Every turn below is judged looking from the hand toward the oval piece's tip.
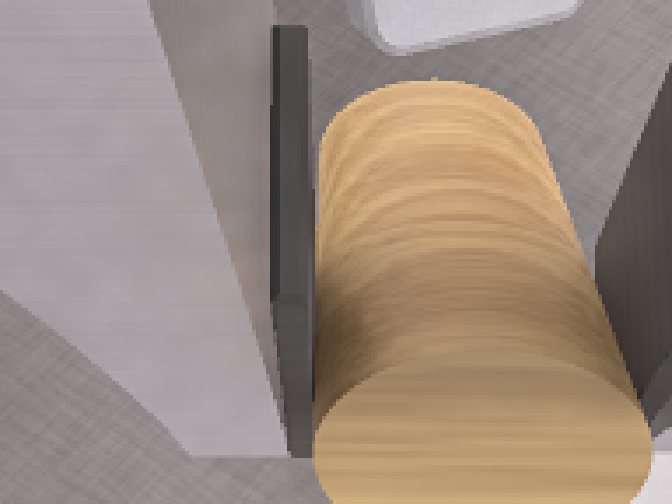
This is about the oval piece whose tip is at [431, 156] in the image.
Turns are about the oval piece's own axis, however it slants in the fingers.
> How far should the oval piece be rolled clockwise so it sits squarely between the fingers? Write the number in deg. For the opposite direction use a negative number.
-1

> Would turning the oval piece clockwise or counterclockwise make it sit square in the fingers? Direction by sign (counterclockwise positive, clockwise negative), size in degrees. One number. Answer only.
1
